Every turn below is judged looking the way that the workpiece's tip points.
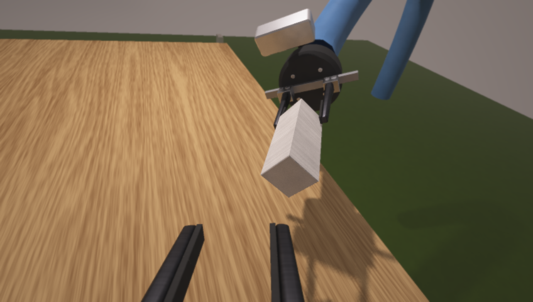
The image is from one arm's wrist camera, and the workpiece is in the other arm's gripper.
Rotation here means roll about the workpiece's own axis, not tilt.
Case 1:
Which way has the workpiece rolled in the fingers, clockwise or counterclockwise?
Clockwise
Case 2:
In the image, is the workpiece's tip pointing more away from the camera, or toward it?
Toward
